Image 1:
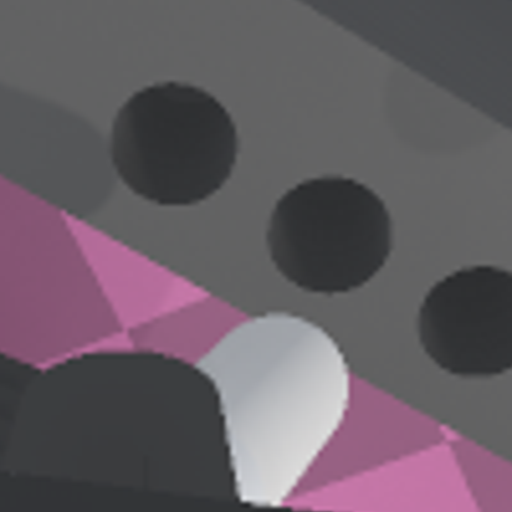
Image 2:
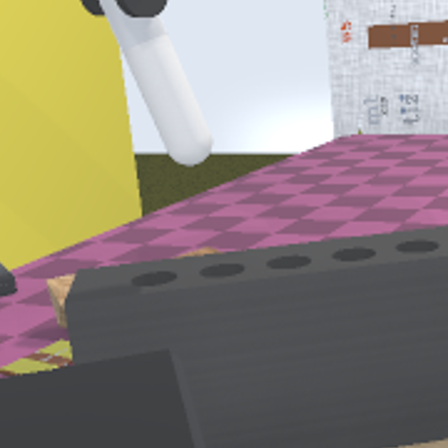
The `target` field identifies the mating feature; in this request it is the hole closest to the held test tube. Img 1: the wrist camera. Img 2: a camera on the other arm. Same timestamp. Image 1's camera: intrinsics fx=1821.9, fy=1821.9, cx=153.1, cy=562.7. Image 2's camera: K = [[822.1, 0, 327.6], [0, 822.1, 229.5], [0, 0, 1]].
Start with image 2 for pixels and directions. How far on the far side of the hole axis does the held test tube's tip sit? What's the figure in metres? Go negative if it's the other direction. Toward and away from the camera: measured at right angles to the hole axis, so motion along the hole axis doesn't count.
-0.0010

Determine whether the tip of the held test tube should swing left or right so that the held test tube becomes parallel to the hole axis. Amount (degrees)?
left, 17.2°

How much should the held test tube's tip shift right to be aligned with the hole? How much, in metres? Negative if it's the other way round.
+0.0031

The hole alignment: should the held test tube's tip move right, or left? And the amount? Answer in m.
right, 0.0031 m

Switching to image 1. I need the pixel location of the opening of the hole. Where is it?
(329, 236)

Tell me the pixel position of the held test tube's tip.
(293, 368)

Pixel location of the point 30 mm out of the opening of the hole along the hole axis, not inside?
(329, 381)

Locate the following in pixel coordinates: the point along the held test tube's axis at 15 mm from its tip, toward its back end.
(246, 421)

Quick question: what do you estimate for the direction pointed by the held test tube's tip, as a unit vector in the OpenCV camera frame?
[0.31, -0.37, 0.88]

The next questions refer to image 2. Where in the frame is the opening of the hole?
(222, 270)

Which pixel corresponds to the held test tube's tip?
(198, 163)

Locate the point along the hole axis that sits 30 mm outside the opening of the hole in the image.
(209, 158)

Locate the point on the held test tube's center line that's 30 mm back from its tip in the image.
(148, 50)

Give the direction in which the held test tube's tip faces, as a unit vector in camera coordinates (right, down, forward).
[0.37, 0.90, 0.24]

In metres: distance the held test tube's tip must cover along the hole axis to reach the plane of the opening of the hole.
0.0293 m

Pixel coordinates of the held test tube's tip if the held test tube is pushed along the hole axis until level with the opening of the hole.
(210, 272)

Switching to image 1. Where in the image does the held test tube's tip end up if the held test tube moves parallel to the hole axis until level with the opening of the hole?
(298, 228)

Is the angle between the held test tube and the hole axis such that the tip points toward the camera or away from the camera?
away

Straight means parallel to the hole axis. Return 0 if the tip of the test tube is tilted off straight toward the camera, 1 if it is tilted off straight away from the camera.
1
